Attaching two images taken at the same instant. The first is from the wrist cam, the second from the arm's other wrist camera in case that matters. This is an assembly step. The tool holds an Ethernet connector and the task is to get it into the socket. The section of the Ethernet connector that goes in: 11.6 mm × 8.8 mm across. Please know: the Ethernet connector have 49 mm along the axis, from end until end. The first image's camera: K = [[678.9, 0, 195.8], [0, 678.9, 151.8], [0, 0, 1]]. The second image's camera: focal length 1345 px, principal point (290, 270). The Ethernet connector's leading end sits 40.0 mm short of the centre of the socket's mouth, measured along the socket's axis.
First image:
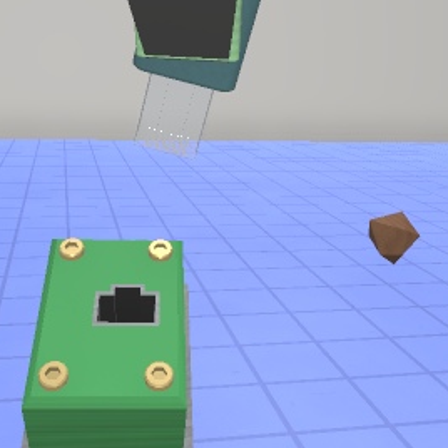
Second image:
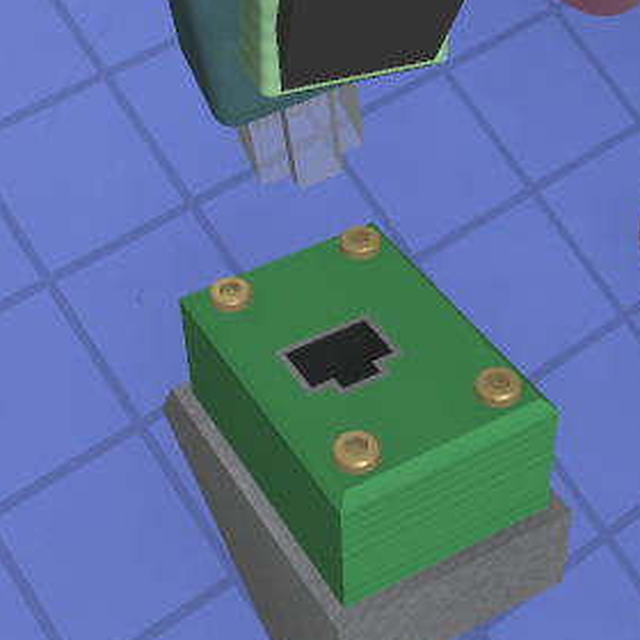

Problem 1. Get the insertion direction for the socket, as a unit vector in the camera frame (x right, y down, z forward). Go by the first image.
[-0.06, 0.77, 0.63]

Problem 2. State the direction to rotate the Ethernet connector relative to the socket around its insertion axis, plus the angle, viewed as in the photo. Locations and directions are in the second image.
counterclockwise, 8°

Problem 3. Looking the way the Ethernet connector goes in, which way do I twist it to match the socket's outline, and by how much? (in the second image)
Counterclockwise, 8°

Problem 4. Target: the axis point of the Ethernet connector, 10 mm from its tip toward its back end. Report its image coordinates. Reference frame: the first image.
(178, 97)

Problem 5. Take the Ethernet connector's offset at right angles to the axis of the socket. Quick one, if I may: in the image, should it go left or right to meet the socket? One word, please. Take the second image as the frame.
right

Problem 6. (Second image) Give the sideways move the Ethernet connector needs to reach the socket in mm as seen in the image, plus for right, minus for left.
+3.3 mm

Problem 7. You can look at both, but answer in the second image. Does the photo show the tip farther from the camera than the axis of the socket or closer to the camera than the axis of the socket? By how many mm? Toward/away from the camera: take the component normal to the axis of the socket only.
9.2 mm closer

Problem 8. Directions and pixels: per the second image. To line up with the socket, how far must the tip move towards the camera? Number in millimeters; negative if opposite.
-9.2

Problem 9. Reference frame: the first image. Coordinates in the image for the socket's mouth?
(126, 308)

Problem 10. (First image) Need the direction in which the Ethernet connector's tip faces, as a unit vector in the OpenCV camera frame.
[-0.25, 0.89, 0.39]

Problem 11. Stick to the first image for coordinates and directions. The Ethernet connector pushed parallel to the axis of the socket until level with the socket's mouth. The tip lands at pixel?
(160, 285)

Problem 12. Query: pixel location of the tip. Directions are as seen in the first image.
(165, 146)

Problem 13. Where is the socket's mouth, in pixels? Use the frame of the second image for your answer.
(338, 353)

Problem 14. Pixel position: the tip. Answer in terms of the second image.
(300, 143)

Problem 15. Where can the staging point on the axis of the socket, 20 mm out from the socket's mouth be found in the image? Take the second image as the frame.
(334, 234)

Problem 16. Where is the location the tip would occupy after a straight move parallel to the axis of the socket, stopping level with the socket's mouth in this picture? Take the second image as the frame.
(315, 405)

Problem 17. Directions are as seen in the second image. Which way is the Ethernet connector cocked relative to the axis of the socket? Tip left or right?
right

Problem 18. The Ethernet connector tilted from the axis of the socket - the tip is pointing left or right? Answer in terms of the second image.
right

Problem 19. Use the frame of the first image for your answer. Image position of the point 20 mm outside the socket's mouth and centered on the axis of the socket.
(125, 245)

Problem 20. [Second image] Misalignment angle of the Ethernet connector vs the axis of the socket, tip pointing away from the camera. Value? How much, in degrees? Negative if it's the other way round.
19

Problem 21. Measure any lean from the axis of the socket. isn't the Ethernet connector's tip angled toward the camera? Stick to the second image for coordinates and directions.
no

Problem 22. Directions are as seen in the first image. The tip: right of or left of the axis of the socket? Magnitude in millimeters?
7.4 mm right

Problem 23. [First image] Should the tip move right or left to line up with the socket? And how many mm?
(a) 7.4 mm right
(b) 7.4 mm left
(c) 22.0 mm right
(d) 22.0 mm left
b

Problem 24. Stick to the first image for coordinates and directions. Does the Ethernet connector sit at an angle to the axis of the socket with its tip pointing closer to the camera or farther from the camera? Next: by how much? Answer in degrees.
15 degrees closer

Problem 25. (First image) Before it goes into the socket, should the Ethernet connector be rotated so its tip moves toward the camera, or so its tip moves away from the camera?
It should be rotated so its tip moves away from the camera.
